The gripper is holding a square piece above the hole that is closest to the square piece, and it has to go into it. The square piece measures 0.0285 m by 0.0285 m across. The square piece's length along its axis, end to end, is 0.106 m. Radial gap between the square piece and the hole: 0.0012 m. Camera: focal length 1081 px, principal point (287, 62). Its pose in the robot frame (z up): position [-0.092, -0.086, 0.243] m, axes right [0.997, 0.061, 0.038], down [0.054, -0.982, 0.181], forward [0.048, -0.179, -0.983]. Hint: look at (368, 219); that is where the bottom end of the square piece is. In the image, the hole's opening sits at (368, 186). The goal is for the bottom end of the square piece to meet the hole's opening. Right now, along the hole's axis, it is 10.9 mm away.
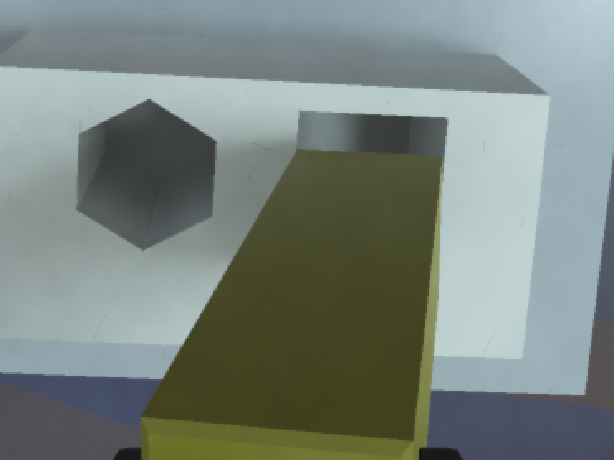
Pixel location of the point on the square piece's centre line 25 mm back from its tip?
(355, 266)

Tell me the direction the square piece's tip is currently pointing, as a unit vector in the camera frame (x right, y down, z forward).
[0.17, -0.19, 0.97]

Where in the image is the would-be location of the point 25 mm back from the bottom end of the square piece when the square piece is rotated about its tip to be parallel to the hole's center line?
(384, 265)

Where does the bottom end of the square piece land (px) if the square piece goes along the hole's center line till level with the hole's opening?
(362, 202)

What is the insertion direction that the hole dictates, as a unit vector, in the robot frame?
[0.00, 0.00, -1.00]

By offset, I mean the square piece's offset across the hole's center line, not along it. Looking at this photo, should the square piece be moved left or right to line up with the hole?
It should be moved right.

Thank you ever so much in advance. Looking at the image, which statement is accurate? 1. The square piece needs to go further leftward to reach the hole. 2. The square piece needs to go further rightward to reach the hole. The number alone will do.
2

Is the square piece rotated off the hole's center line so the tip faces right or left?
Right

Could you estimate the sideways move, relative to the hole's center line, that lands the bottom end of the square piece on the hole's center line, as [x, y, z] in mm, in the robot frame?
[0.8, 3.6, 0.0]

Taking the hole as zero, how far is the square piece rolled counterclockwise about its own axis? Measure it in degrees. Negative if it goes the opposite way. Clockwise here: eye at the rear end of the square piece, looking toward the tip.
3

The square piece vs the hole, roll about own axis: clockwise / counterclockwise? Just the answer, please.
Counterclockwise

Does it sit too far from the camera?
Yes.
